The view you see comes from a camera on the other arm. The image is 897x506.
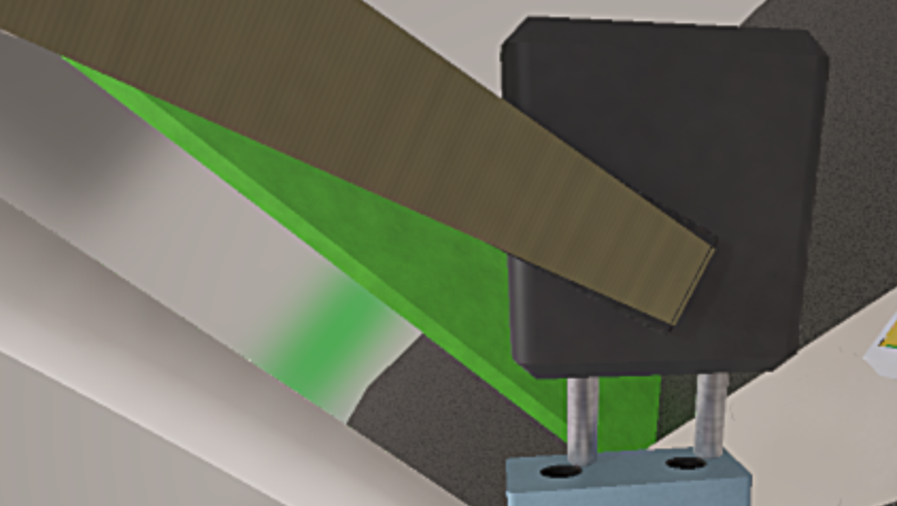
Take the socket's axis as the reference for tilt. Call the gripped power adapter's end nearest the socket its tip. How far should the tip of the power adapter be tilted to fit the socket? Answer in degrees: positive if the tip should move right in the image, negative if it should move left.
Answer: +2°
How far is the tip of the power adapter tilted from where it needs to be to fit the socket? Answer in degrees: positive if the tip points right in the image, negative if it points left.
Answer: -2°
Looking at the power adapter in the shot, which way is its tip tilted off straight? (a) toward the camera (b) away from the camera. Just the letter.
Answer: b
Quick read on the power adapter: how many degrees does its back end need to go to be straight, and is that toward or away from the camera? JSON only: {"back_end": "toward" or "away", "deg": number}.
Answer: {"back_end": "away", "deg": 7}
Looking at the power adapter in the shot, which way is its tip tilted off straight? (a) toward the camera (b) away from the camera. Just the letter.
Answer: b
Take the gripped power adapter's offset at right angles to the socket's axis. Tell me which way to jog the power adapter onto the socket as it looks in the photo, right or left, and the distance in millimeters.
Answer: Left, 3.2 millimeters
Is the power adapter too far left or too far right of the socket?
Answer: right
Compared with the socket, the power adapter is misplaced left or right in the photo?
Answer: Right
